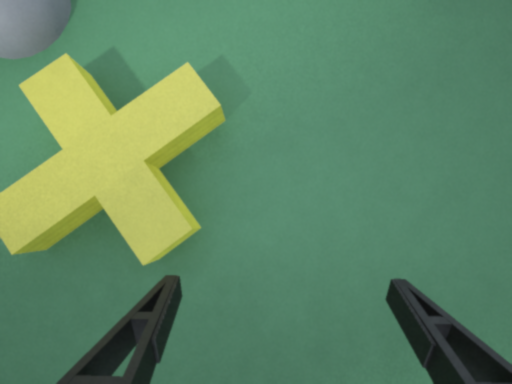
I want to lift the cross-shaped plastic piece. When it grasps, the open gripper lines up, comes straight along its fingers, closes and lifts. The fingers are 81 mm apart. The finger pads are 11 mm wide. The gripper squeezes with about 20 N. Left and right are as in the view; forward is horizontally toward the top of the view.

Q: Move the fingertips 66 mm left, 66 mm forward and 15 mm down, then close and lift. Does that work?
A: Yes
